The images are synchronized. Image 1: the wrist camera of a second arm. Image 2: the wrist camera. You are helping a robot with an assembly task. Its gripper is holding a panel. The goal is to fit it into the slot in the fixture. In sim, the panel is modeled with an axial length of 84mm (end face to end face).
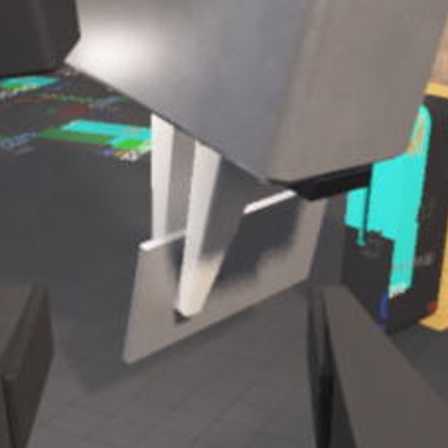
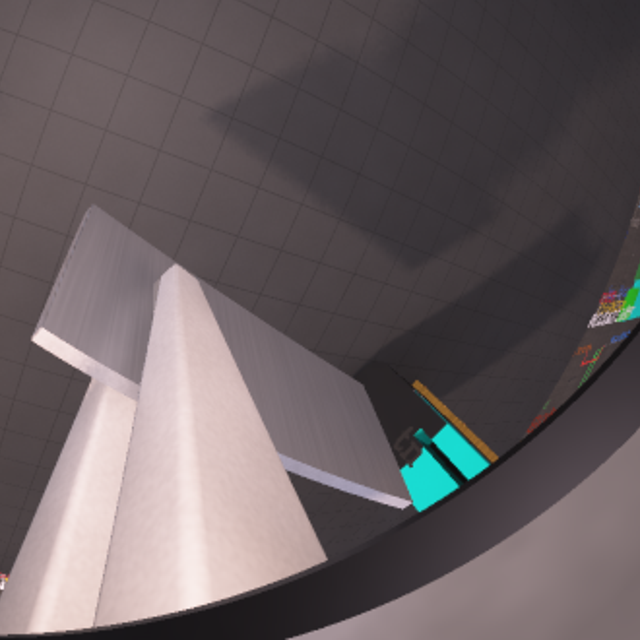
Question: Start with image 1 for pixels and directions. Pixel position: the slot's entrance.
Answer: (367,195)
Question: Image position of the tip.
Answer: (316,228)
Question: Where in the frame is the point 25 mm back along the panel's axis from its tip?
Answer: (269,248)
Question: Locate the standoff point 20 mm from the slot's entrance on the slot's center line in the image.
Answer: (332,203)
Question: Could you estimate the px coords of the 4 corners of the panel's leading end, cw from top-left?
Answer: (325,177), (332,180), (307,277), (301,273)
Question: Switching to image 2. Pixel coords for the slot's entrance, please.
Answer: (452,471)
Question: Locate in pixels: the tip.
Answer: (382,441)
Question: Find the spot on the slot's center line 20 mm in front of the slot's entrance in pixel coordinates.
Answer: (428,456)
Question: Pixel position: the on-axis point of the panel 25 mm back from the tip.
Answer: (318,409)
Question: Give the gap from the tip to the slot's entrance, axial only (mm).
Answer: 33.0
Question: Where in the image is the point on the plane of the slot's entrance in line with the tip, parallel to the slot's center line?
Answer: (431,469)
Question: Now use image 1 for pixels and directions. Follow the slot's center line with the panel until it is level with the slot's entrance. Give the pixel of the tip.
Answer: (374,212)
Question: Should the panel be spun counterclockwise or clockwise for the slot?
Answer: Counterclockwise
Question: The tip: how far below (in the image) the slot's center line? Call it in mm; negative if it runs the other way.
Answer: 6.9
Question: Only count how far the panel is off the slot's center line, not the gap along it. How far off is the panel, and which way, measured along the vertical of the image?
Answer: 6.9 mm toward the bottom
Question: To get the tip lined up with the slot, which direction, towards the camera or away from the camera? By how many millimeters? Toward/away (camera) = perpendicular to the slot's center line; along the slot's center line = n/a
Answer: 1.3 mm away
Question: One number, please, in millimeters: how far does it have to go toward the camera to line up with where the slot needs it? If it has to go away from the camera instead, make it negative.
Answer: -1.3 mm
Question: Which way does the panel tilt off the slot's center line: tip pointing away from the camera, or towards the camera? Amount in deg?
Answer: 2° away
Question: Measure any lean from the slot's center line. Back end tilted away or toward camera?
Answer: toward
